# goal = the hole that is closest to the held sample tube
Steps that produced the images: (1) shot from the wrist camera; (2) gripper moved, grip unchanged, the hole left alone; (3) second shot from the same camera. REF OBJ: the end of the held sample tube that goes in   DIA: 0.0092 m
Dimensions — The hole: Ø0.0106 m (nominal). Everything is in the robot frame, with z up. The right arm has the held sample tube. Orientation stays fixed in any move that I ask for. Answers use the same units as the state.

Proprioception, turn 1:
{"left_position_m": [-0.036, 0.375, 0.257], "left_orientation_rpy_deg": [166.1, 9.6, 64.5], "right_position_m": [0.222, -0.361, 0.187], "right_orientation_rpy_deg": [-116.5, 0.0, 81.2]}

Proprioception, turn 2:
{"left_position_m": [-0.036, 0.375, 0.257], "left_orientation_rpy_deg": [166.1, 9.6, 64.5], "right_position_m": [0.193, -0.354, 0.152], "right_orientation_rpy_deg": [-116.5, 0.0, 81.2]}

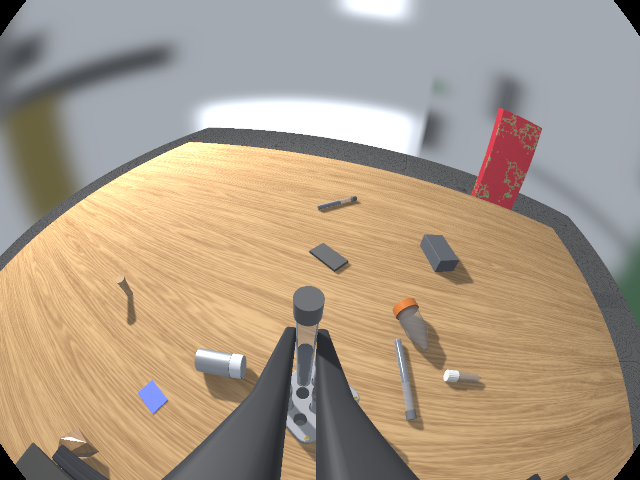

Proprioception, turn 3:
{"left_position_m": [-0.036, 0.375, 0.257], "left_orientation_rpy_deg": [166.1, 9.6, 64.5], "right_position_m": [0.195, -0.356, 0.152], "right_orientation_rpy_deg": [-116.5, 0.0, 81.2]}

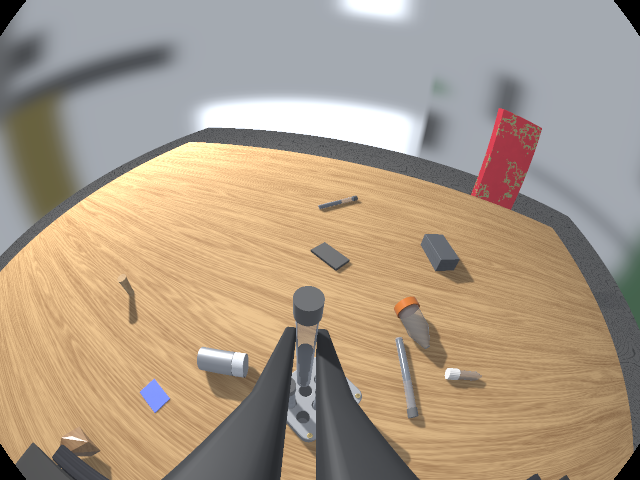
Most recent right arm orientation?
[-116.5, 0.0, 81.2]

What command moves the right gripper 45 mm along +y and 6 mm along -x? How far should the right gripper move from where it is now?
[-0.006, 0.045, 0.000]
